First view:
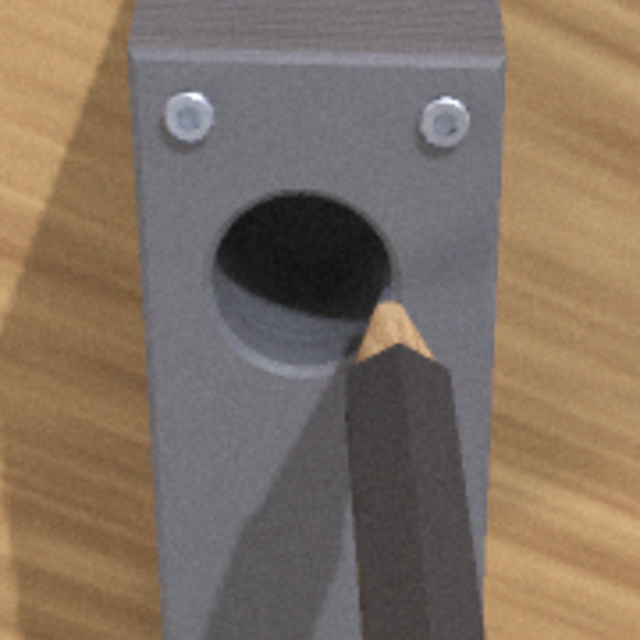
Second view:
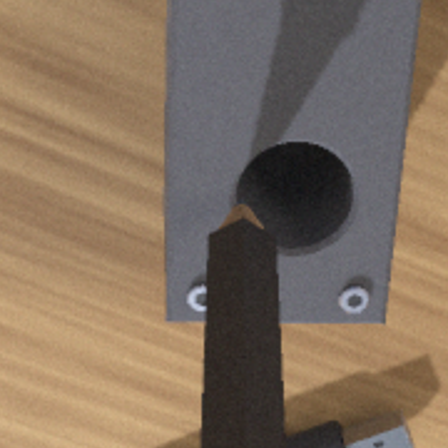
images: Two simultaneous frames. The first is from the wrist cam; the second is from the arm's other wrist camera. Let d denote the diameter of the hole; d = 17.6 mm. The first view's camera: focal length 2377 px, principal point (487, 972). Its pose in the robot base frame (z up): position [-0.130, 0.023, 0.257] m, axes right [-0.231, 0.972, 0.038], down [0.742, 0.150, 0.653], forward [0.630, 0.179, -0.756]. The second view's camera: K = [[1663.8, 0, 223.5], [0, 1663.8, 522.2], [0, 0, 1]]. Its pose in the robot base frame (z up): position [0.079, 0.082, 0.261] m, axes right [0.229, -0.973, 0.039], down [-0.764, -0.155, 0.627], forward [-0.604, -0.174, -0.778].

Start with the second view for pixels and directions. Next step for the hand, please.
Swing the held piece's rear end 5° away from the camera, pivoting on its leading end. Move the held piece 8.0 mm right. Then push it straight in.
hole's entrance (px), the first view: (302, 286)
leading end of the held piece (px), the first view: (386, 292)
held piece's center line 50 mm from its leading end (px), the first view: (419, 611)
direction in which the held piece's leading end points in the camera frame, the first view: [-0.08, -0.72, 0.69]
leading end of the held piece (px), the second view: (241, 202)
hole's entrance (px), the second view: (295, 198)
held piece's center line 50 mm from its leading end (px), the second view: (241, 364)
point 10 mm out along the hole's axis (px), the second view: (300, 232)
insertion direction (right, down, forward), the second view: [-0.04, -0.63, 0.78]
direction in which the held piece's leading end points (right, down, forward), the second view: [0.01, -0.56, 0.83]
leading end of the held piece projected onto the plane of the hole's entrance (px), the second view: (240, 198)
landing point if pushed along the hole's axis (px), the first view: (386, 287)
